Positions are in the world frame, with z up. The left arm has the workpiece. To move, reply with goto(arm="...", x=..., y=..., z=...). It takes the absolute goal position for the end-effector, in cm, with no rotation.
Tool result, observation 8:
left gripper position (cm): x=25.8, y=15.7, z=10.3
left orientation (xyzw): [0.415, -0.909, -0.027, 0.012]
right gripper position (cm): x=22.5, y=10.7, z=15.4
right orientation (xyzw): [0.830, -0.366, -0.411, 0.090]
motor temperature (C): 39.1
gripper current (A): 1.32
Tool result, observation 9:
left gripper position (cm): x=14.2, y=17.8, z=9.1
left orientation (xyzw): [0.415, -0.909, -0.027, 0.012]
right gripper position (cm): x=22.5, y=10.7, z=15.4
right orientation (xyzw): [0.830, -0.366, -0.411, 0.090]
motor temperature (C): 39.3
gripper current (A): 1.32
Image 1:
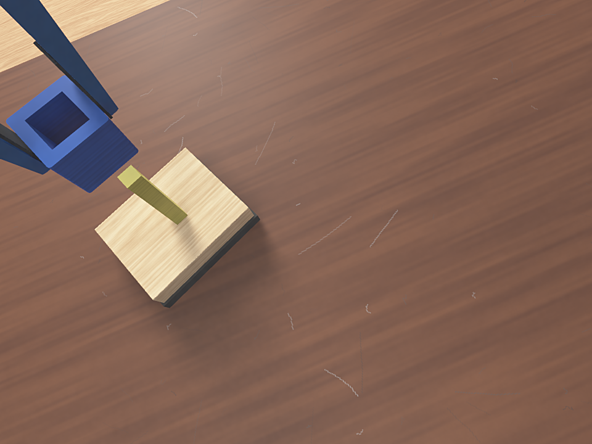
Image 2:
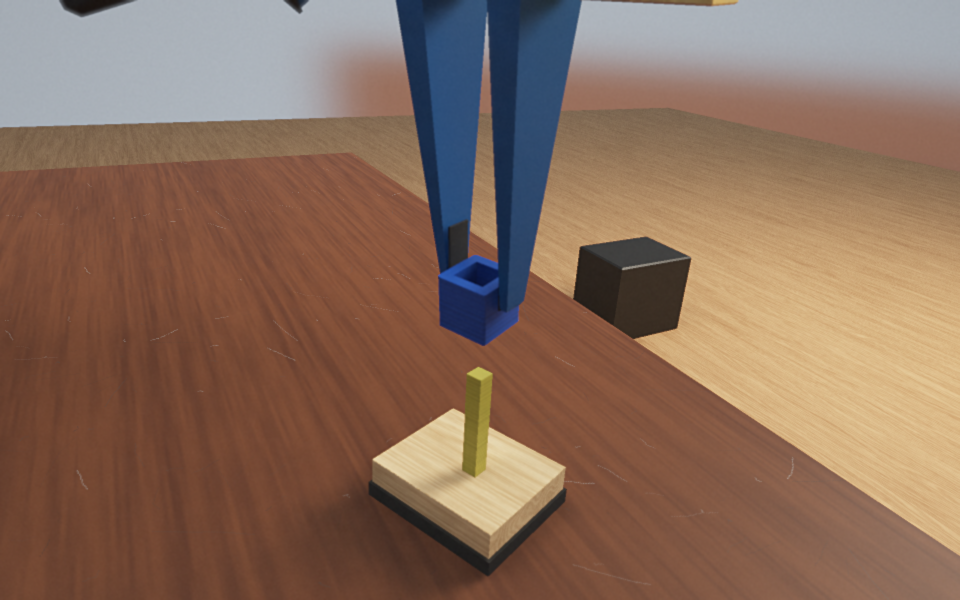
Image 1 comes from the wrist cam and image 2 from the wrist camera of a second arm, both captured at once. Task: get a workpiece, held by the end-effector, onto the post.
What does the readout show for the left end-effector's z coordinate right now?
9.1 cm
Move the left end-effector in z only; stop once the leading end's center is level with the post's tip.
goto(arm="left", x=14.2, y=17.8, z=7.1)
